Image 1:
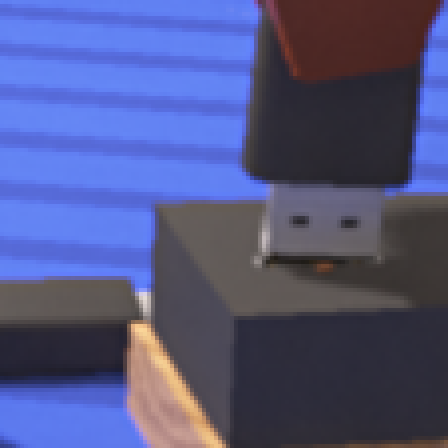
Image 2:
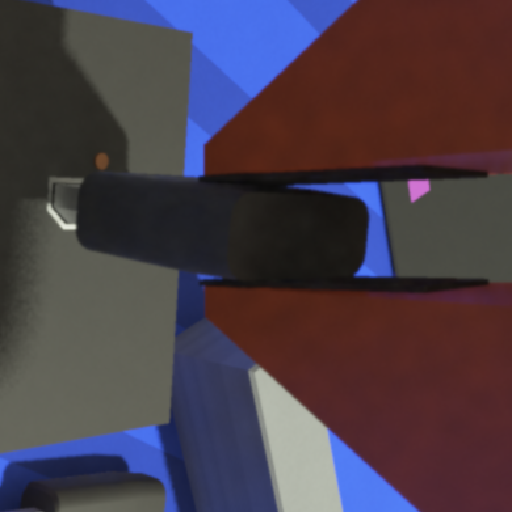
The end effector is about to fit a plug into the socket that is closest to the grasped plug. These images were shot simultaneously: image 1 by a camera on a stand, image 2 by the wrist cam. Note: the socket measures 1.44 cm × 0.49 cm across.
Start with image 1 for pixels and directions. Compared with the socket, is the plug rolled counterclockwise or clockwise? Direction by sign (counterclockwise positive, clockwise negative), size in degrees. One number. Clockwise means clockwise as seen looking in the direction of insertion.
0.0

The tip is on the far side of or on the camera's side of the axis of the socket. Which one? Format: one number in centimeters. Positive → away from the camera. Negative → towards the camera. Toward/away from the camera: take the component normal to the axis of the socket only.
0.0

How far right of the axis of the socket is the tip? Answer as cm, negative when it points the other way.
0.0

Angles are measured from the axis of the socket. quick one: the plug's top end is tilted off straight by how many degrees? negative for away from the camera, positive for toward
-3.0°

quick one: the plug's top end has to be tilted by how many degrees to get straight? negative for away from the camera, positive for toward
+3.0°

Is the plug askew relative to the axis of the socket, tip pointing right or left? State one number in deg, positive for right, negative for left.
-4.0

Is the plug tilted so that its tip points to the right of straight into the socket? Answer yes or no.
no
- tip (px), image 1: [316, 252]
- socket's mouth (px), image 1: [315, 257]
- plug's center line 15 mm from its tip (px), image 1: [330, 131]
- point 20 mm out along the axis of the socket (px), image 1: [323, 97]
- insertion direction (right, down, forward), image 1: [-0.06, 1.00, 0.07]
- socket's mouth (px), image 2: [97, 204]
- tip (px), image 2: [100, 204]
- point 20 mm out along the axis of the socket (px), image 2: [221, 216]
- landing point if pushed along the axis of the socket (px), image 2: [97, 204]
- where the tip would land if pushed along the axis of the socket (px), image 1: [316, 257]

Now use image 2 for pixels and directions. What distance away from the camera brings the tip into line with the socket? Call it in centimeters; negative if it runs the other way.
0.0

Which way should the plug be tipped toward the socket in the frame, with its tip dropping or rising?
dropping

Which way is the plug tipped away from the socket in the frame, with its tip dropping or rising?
rising
